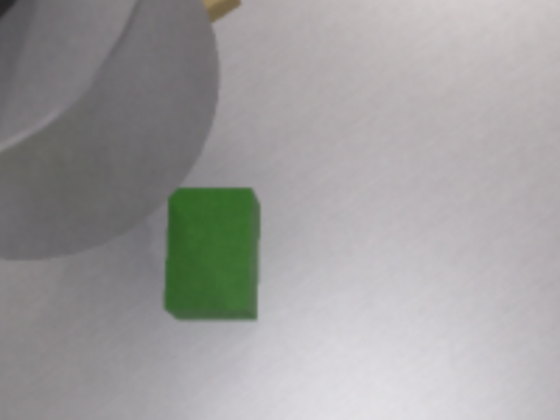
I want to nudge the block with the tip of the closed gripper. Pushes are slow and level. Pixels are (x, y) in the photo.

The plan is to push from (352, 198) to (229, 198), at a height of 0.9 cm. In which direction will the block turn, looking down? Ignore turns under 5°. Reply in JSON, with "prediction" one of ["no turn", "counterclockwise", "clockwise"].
{"prediction": "counterclockwise"}
